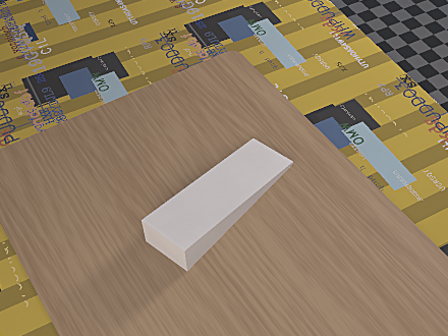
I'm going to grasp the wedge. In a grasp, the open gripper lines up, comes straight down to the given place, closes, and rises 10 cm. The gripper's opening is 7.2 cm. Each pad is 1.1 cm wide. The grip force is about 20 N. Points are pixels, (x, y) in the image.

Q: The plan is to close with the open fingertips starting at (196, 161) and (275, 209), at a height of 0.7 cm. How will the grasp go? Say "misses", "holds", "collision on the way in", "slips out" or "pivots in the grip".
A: holds
